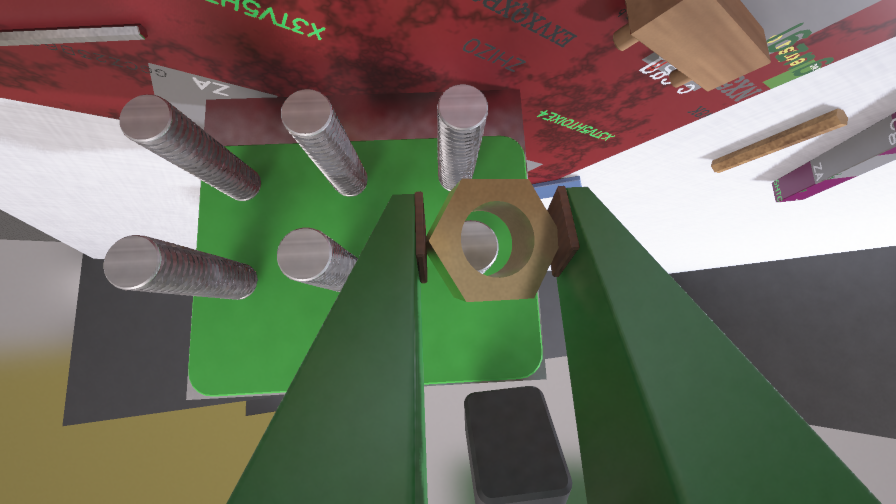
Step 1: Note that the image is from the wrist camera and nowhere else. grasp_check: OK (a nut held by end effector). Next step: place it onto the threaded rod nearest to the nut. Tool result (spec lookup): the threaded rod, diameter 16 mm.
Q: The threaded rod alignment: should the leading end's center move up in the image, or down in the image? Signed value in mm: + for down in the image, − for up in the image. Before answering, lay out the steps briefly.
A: Leading end at [480, 243], threaded rod at [471, 245]
Gap along the axis ≈ 14.3 mm
Pushed straight on, it lands at [475, 253]
Its miss has a component of 7.5 px down in the image
Scale that way ≈ 3.45 px/mm
Offset = 7.5 / 3.45 = 2.2 mm
Answer: -2.2

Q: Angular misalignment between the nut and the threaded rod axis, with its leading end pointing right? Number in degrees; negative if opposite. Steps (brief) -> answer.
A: Leading end at [480, 243]
10 mm back along its center line: [493, 240]
If it were straight, that would be at [485, 234]
The difference has a component of 7.3 px right
At about 4.53 px/mm, that's 7.3 / 4.53 = 1.6 mm
Its tail end leans asin(1.6 / 10) = 9° that way, so its leading end points left
Answer: -9

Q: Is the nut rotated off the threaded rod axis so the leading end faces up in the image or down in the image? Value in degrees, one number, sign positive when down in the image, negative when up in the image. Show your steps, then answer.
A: Leading end at [480, 243]
10 mm back along its center line: [493, 240]
If it were straight, that would be at [485, 234]
The difference has a component of 5.6 px down in the image
At about 4.44 px/mm, that's 5.6 / 4.44 = 1.3 mm
Its tail end leans asin(1.3 / 10) = 7° that way, so its leading end points up in the image
Answer: -7

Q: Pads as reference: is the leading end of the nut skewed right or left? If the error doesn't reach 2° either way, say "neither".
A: Left
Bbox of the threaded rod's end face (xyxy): [446, 221, 497, 271]
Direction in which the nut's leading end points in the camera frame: [-0.18, 0.05, 0.98]
